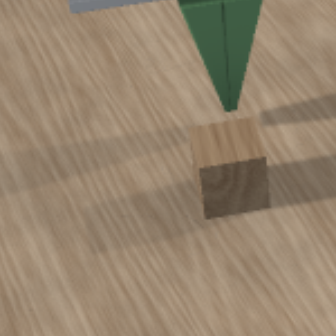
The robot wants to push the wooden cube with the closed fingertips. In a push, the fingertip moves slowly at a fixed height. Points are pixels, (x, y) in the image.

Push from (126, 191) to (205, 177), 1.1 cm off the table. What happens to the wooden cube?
It slides along with almost no turn.
